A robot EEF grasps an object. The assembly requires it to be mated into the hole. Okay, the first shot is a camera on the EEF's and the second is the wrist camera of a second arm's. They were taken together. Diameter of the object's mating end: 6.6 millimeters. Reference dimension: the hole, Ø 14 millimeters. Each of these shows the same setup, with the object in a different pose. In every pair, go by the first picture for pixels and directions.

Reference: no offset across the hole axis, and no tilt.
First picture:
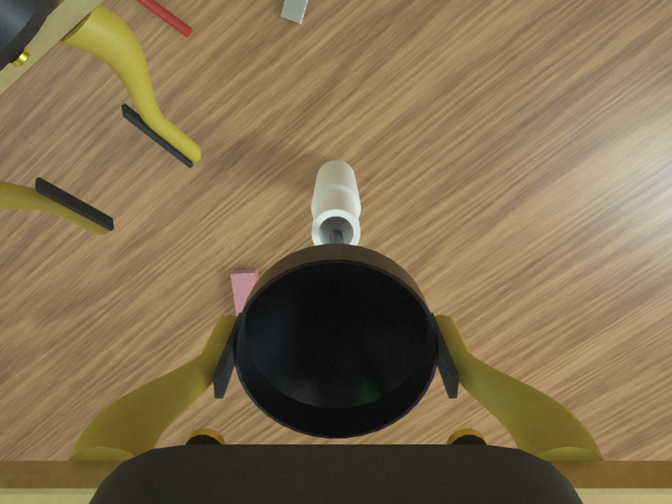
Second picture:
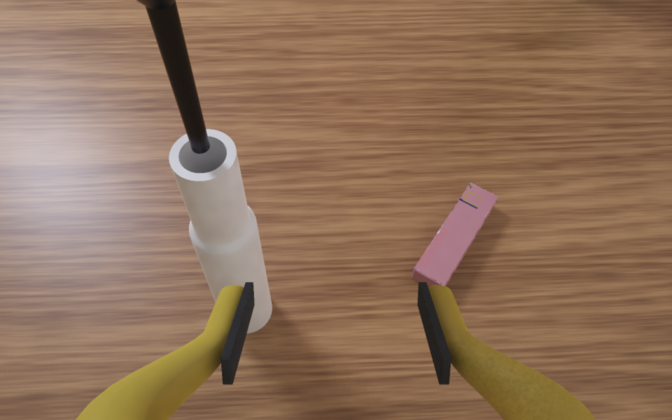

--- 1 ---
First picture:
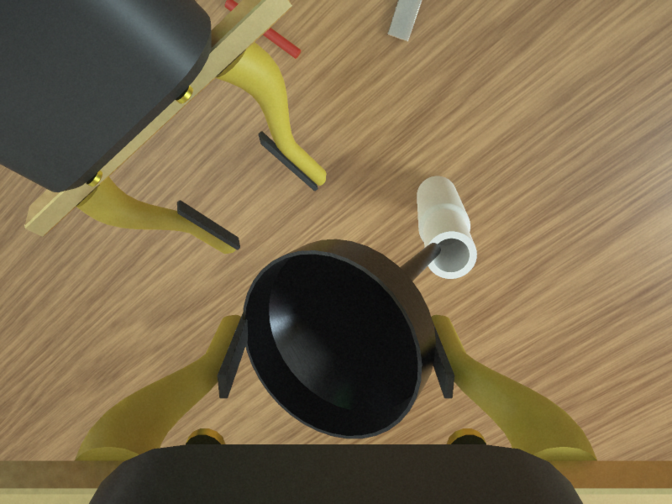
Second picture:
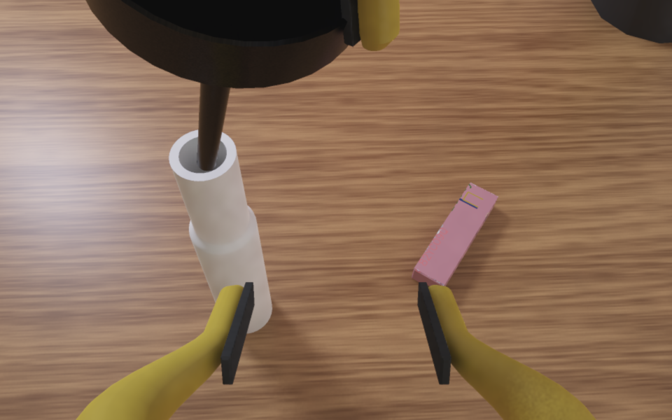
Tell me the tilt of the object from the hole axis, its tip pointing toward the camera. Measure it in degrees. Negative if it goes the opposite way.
-6
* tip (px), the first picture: (434, 249)
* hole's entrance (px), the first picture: (450, 255)

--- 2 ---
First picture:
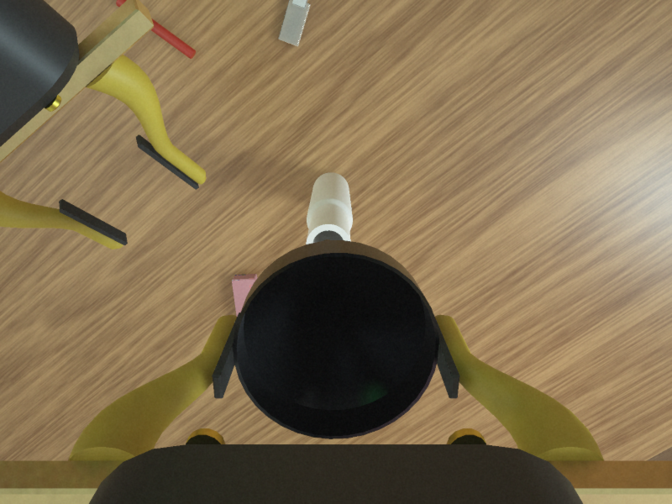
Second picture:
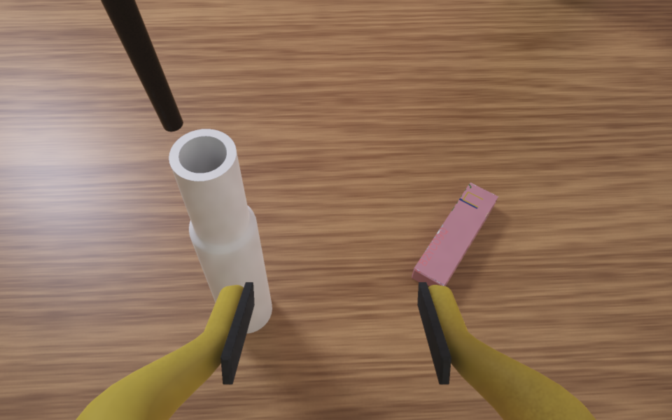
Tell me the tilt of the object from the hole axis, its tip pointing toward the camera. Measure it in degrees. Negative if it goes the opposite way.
-3
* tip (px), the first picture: (327, 245)
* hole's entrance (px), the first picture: (328, 245)
